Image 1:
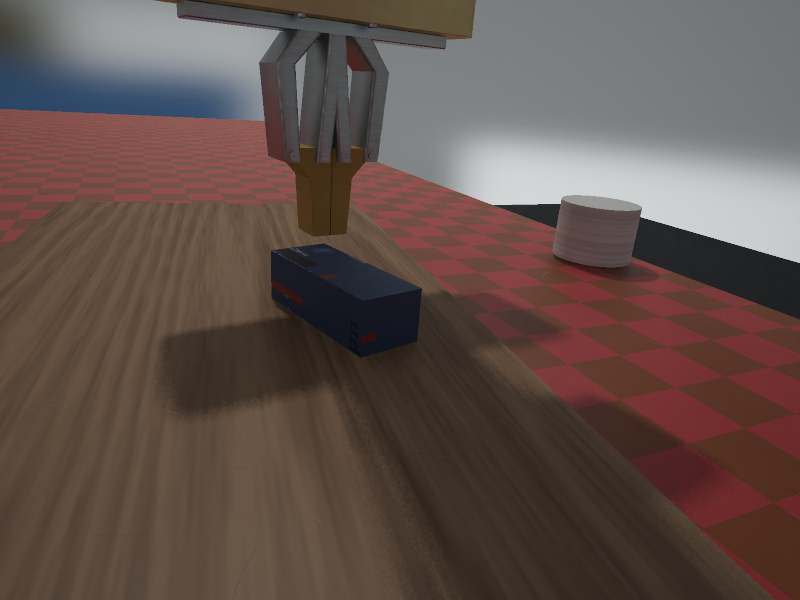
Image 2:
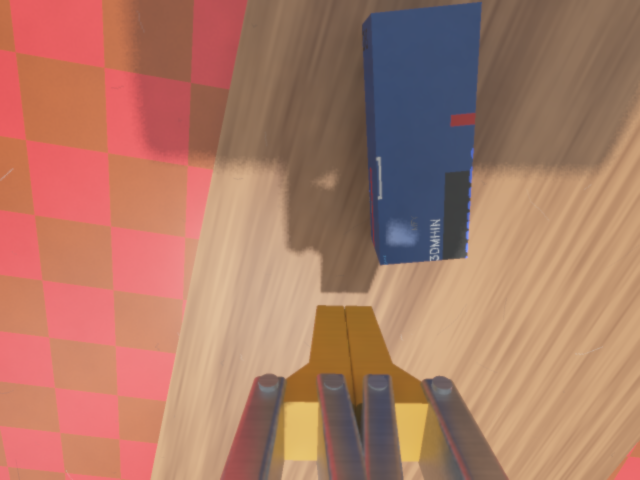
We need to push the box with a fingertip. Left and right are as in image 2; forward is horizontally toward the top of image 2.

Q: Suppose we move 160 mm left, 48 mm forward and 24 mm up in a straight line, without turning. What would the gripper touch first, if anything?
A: Nothing
